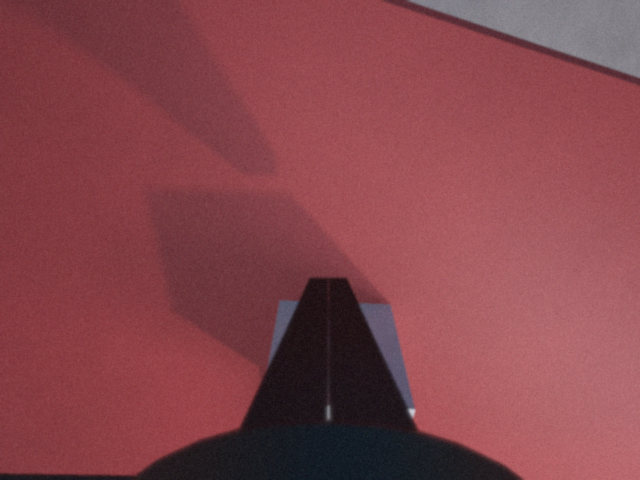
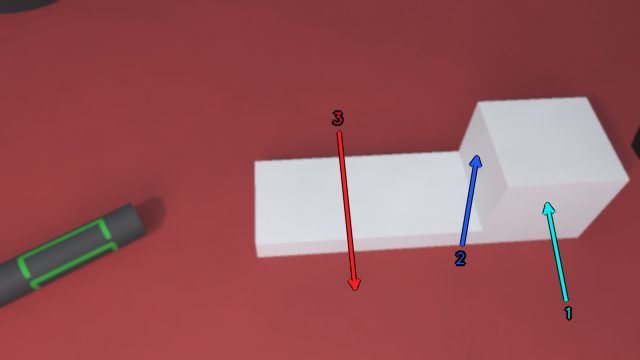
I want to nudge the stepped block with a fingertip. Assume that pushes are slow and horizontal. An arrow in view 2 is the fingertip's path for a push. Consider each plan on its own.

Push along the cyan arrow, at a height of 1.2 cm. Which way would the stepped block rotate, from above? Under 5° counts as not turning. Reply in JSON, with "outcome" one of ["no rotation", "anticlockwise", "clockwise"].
{"outcome": "anticlockwise"}

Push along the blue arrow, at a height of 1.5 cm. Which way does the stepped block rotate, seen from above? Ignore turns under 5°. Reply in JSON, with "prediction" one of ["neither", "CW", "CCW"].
{"prediction": "neither"}
